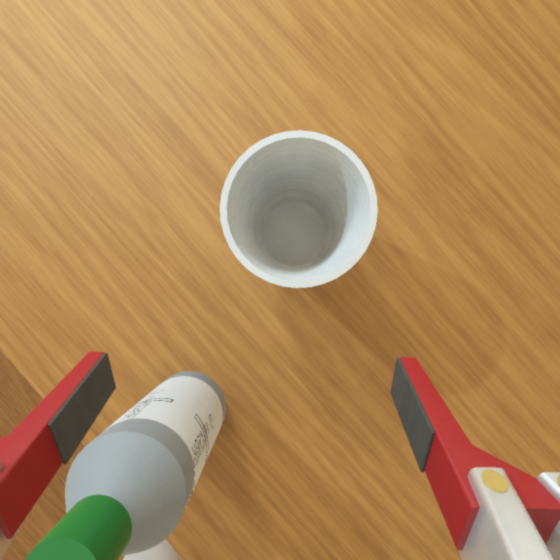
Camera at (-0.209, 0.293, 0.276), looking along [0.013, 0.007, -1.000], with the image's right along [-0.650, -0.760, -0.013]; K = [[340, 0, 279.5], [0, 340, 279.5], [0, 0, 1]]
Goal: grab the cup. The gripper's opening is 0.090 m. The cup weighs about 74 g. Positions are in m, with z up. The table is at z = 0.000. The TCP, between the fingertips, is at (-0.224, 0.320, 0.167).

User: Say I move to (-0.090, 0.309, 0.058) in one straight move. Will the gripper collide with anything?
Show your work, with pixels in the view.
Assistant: Path of the gripper's tip: (251, 372) to (146, 158)
Height above the table: 0.167 m to 0.058 m
After 0.130 m, a finger hits the cup at (241, 177).
Answer: Yes
